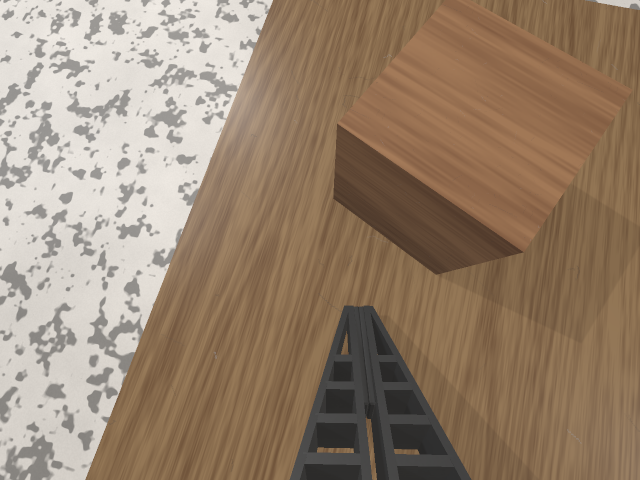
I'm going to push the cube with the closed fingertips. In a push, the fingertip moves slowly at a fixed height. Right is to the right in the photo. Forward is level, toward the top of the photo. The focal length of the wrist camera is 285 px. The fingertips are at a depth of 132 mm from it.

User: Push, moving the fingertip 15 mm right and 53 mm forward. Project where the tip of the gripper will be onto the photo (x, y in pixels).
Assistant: (384, 205)

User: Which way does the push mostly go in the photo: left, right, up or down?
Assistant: up

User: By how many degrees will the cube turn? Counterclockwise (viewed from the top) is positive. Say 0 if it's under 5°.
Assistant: -11

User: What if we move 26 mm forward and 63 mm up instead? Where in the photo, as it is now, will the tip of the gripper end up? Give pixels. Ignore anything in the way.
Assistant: (378, 225)

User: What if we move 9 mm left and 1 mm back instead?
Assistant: (338, 316)
